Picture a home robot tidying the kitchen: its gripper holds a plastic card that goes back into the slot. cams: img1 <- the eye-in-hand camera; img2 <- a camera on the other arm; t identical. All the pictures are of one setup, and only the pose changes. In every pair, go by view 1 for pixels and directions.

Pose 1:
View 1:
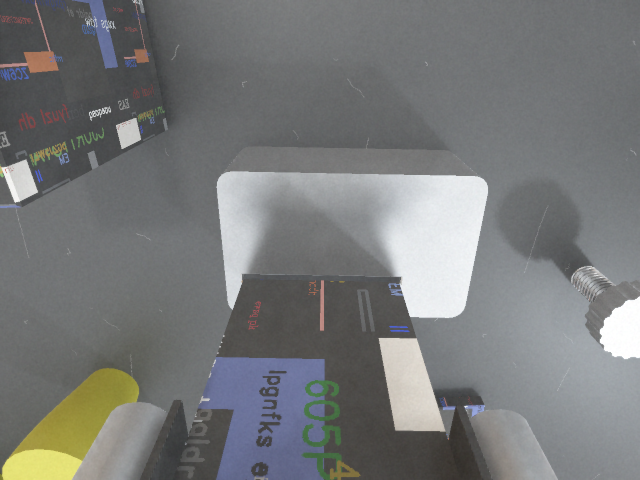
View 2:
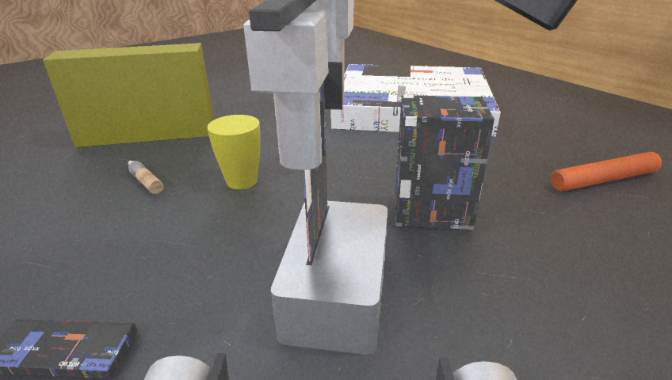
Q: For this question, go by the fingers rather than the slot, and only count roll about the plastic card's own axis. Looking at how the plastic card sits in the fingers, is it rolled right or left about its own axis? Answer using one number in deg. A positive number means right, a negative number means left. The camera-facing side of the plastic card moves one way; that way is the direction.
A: 0
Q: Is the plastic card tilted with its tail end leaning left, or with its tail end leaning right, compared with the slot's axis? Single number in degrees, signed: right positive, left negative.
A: 0

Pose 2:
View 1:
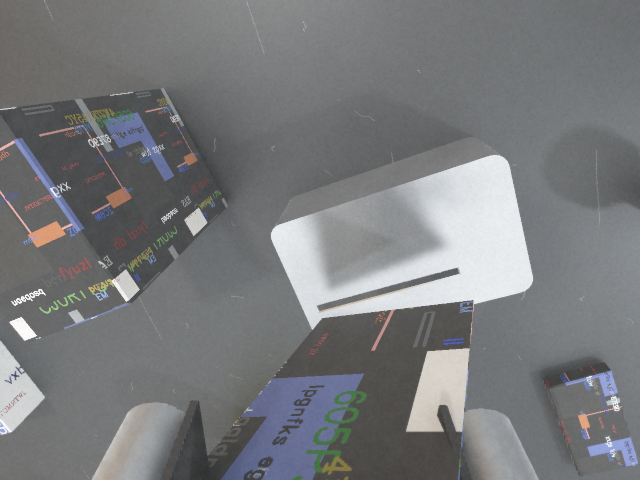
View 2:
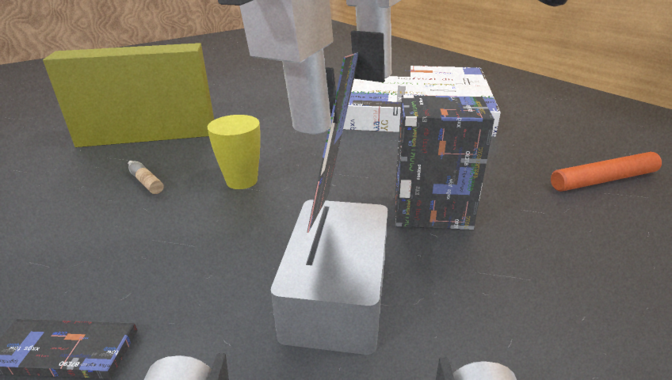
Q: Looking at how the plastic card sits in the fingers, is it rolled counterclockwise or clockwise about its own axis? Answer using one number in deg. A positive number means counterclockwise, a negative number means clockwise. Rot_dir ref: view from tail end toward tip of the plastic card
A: +18
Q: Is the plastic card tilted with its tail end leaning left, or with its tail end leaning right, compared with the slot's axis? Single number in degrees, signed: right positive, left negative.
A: -14

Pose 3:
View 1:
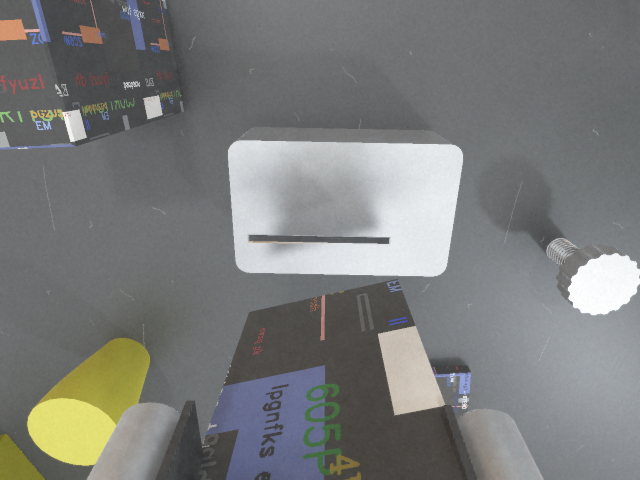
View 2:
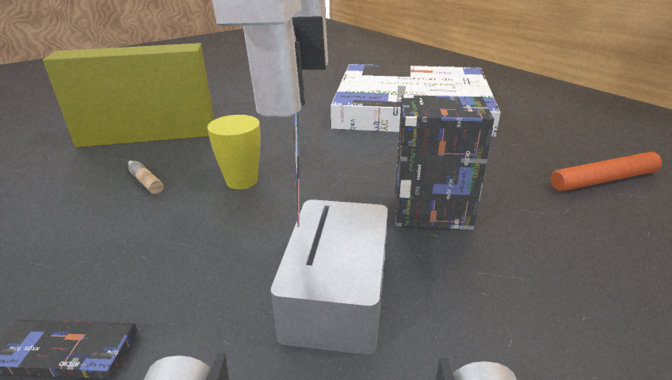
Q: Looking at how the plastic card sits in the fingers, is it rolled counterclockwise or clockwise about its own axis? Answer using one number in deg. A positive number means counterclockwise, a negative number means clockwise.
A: +15
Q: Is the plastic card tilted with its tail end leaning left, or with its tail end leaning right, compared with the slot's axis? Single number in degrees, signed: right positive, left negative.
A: 0

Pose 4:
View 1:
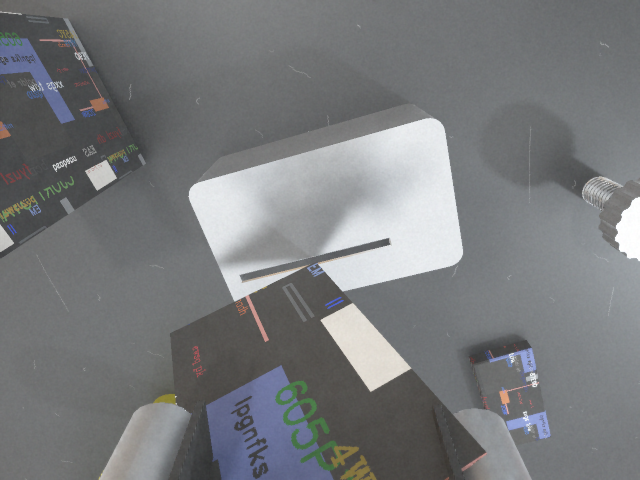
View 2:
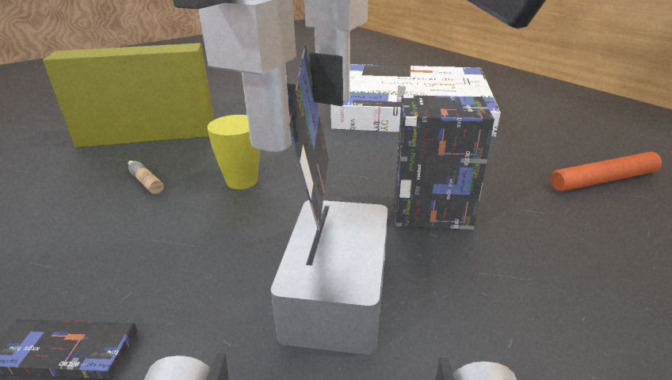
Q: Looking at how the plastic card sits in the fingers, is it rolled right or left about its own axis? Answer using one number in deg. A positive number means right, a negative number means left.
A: -20
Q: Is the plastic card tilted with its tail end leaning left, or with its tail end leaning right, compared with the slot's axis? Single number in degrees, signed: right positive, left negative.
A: +20
